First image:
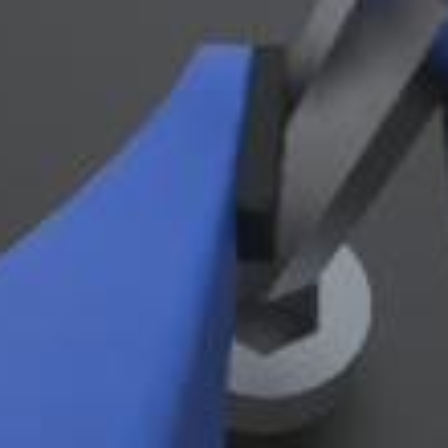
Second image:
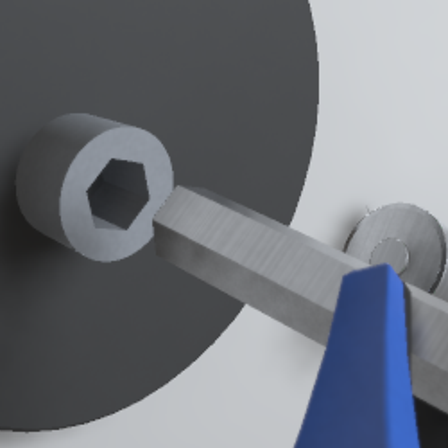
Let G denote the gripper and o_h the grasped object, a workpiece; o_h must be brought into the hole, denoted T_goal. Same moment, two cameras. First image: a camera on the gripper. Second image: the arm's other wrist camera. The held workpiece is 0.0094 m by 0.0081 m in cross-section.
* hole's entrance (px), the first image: [265, 301]
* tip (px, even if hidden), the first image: [262, 251]
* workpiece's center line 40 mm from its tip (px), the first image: [402, 14]
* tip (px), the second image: [176, 219]
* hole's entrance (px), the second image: [119, 195]
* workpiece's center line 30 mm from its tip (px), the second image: [401, 332]
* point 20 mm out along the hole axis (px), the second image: [222, 237]
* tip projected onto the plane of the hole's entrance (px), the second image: [114, 193]
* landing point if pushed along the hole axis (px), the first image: [256, 304]
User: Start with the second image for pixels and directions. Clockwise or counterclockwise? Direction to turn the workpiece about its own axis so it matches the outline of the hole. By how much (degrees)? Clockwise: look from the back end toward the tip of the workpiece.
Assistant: 0°
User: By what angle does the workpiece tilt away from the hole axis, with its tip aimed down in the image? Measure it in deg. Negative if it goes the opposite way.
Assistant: -3
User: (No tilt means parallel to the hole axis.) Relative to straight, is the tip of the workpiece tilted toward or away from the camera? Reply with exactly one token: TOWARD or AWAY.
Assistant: TOWARD
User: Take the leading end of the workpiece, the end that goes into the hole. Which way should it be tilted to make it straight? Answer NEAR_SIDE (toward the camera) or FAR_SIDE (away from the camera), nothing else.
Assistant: FAR_SIDE
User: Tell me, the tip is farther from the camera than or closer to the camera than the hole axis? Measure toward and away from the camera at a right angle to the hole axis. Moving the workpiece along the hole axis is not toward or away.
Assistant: closer
